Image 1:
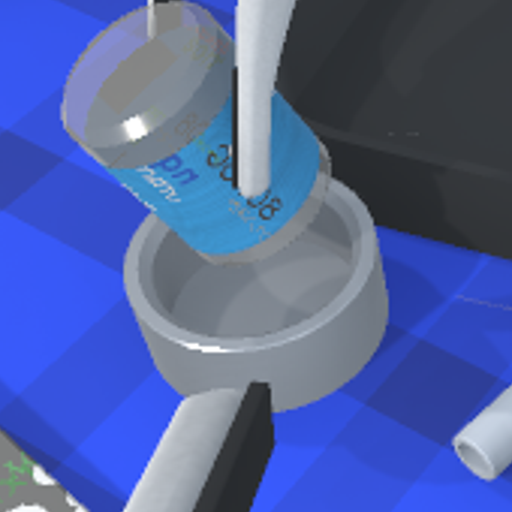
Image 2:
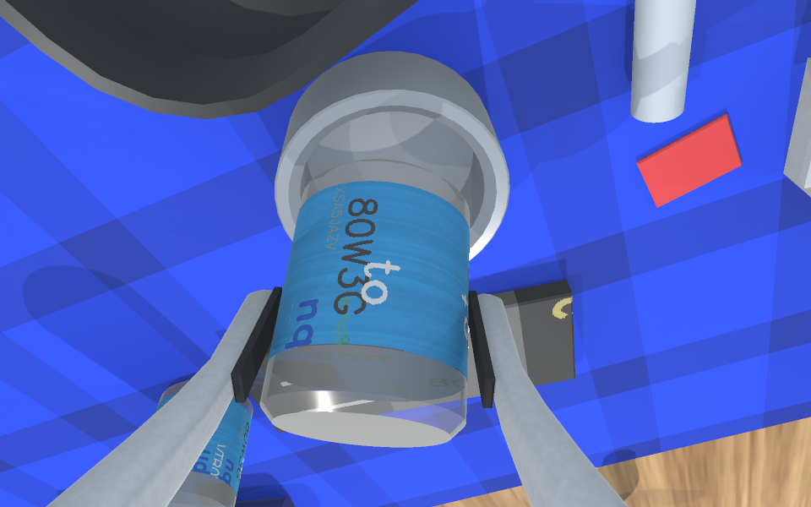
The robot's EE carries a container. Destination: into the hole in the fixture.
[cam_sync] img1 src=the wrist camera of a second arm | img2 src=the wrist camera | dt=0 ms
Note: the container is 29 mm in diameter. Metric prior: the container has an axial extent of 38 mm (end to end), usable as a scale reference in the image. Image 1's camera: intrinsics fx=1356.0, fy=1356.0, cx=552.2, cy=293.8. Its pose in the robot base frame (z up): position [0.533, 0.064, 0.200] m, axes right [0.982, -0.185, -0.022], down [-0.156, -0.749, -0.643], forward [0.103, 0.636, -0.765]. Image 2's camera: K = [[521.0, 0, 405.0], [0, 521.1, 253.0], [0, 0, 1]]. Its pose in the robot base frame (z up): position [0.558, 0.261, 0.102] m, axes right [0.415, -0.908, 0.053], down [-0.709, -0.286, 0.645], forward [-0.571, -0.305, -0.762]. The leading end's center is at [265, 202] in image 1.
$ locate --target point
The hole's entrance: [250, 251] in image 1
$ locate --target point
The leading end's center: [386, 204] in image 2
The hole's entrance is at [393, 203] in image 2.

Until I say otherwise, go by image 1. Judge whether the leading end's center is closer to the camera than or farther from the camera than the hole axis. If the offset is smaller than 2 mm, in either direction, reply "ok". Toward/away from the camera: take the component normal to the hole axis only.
farther

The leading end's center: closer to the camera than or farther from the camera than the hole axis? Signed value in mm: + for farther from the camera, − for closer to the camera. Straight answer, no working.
2.9

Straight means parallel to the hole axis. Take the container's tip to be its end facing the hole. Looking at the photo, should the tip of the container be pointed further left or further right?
It should be pointed further left.
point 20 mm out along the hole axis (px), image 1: [227, 172]
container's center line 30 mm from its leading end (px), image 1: [163, 97]
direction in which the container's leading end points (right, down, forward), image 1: [0.38, 0.51, 0.77]
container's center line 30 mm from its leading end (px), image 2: [368, 372]
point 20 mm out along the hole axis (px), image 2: [397, 272]
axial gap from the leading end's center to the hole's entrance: 8.1 mm
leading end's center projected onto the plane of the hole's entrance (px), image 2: [385, 179]
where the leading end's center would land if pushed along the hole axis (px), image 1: [273, 233]

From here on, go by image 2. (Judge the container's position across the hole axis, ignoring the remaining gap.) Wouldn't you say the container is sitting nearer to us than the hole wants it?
Yes
